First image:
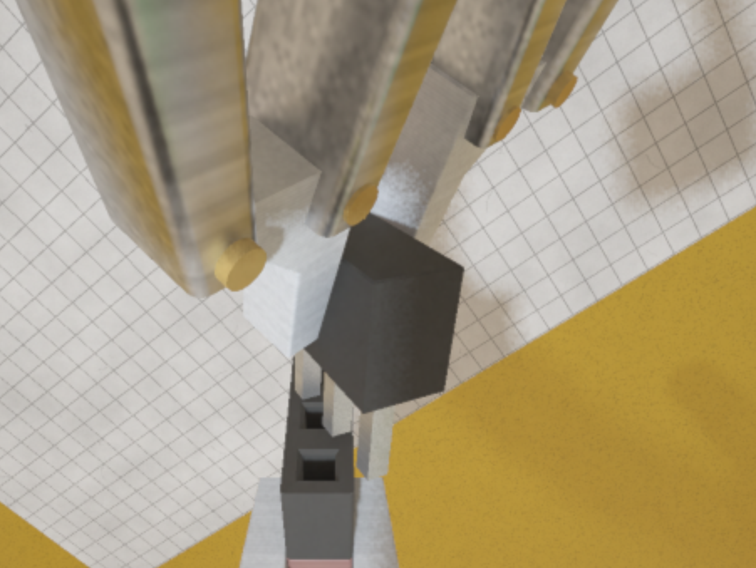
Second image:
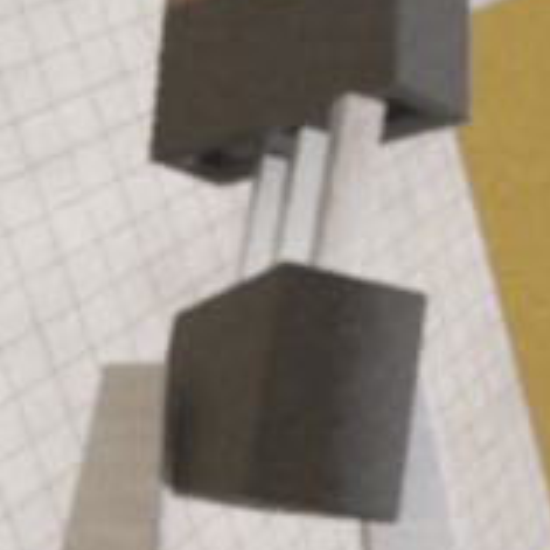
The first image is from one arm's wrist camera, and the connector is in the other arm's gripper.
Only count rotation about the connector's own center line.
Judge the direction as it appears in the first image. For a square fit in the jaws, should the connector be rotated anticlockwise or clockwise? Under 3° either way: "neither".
anticlockwise
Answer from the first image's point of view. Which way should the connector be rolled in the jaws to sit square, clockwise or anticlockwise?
anticlockwise
